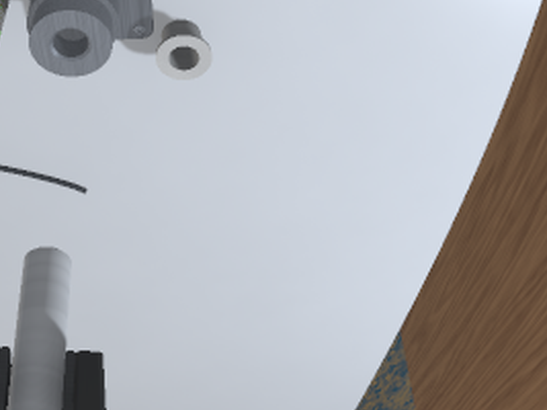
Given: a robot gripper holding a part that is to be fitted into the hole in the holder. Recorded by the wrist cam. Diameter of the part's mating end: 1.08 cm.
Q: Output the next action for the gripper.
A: It's lined up and straight, so guide it straight in.
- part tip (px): (48, 258)
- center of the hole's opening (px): (70, 44)
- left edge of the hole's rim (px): (52, 43)
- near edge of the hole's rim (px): (72, 30)
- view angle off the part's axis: 53 degrees
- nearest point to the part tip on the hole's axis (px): (49, 258)
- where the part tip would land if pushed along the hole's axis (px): (69, 44)
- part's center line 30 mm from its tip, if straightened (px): (37, 377)
